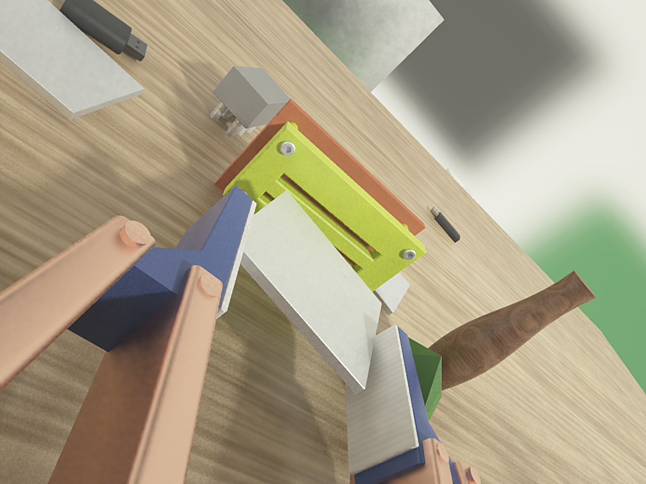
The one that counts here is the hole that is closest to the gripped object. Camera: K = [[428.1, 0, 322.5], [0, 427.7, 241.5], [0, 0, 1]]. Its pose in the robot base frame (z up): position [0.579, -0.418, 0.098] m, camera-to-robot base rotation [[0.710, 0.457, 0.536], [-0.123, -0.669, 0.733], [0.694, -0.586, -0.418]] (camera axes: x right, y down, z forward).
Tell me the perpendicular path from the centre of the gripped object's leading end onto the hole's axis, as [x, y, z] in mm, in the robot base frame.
[0.0, 0.0, 0.0]

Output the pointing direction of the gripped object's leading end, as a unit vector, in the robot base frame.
[0.49, 0.87, -0.04]

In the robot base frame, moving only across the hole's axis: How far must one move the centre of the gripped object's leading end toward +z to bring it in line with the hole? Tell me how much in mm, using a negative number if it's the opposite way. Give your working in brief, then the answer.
Move to the right ≈ 0.0 mm, along [0.69, -0.13, 0.71]
Move away from the viewer ≈ 0.0 mm, along [0.70, -0.13, -0.71]
z: 0.0 × 0.71 + 0.0 × -0.71 = 0.0 mm
=> 0.0

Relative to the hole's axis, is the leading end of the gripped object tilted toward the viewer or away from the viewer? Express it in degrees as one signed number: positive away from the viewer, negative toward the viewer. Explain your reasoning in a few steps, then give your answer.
Leading end at [331, 250]
50 mm back along its center line: [294, 316]
If it were straight, that would be at [333, 356]
The difference has a component of 32.4 px toward the viewer
At about 2.55 px/mm, that's 32.4 / 2.55 = 12.7 mm
Its rear end leans asin(12.7 / 50) = 15° that way, so its leading end points away from the viewer
=> 15

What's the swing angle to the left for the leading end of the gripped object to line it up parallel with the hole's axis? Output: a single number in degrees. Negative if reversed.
12

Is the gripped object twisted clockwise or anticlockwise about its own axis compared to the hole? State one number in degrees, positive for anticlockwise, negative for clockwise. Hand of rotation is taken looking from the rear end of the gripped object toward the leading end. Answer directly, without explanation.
-4

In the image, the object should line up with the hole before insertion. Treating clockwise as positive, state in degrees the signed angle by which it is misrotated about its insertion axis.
+4°
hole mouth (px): [331, 220]
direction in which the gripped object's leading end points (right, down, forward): [0.22, -0.34, 0.92]
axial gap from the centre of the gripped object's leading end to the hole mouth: 21.3 mm
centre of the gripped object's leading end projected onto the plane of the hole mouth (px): [331, 220]
